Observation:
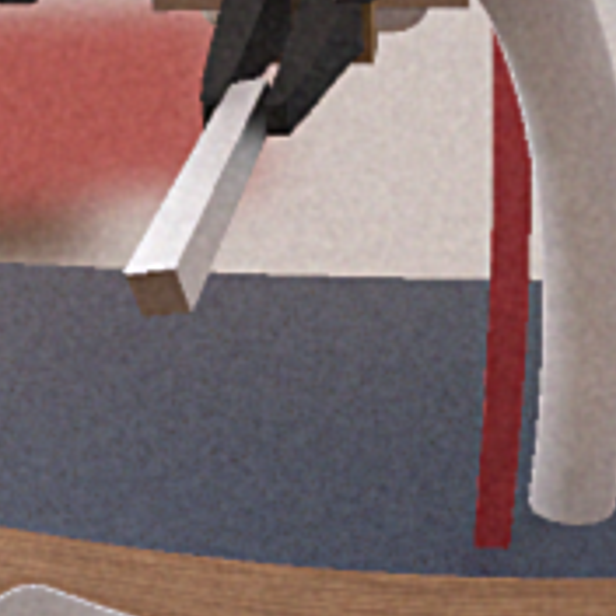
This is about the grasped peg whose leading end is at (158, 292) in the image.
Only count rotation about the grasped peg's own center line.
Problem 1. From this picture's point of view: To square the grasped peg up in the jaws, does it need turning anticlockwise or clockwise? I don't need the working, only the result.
Clockwise
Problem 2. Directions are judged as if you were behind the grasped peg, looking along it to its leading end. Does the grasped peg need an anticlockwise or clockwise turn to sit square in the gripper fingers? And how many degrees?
Anticlockwise, 11.4°
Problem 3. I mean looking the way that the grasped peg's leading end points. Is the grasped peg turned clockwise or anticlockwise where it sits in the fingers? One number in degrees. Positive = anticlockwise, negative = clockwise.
-11.4
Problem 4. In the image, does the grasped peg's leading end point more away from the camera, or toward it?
Toward
